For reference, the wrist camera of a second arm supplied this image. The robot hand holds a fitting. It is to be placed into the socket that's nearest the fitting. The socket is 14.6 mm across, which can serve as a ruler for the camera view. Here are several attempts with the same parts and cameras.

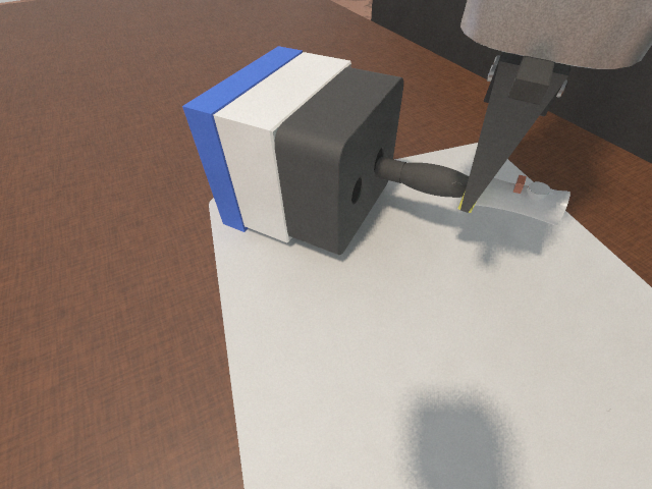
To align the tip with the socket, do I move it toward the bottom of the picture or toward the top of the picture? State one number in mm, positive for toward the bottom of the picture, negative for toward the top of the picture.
-4.1
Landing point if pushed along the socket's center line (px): (377, 167)
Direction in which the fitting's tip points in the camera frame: [-0.88, -0.30, 0.37]
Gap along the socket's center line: 0.6 mm

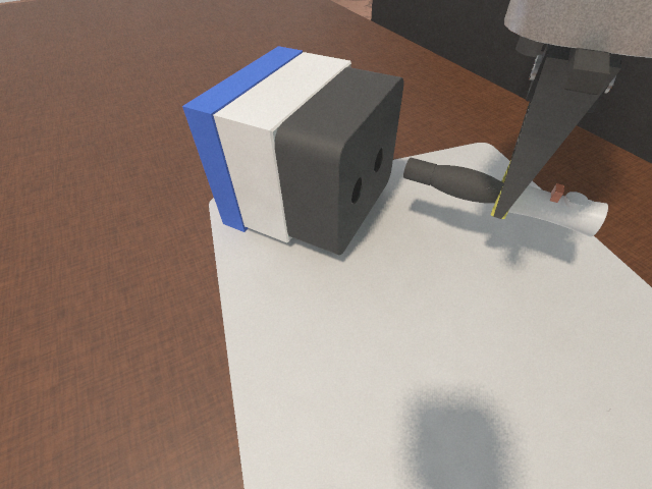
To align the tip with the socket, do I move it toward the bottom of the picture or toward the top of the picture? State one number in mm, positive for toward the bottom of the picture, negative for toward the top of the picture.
0.0
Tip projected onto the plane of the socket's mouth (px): (379, 160)
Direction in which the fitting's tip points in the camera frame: [-0.89, -0.34, 0.31]
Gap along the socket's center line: 17.7 mm
